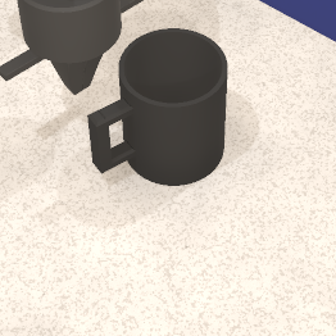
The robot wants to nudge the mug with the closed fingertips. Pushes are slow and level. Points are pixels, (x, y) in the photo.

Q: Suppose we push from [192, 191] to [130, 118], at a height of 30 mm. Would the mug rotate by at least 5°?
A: Yes.
